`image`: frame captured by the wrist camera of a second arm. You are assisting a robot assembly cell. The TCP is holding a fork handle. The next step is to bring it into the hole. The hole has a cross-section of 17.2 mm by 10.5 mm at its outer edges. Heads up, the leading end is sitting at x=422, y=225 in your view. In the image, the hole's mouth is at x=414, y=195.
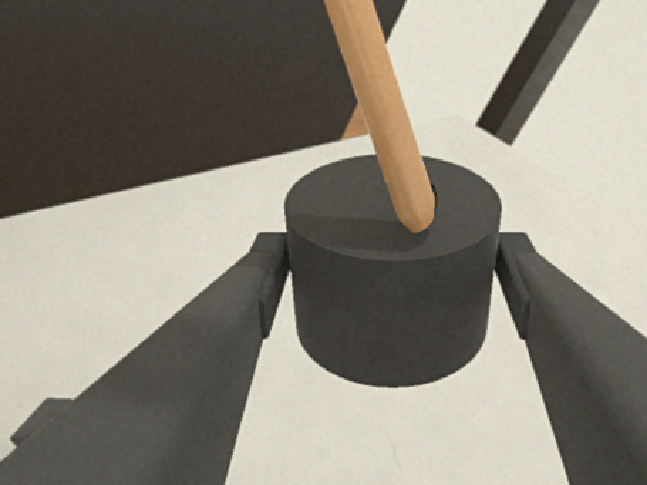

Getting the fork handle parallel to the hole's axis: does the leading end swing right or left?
left
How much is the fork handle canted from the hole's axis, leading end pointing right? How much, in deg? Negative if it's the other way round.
19
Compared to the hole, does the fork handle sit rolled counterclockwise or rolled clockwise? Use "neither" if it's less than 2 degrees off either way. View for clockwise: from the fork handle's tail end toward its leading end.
clockwise
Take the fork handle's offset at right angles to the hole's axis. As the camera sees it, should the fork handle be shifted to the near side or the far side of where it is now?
the far side
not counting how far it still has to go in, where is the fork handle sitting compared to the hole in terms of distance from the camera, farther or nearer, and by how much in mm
nearer, 18.1 mm
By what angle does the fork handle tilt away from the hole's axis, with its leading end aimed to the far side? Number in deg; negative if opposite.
-13
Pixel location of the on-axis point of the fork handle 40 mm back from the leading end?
x=360, y=36
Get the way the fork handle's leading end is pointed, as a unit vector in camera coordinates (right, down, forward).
[0.32, 0.90, 0.28]
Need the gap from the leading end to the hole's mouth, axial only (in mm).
2.7 mm
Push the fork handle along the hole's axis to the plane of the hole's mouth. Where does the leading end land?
x=421, y=236
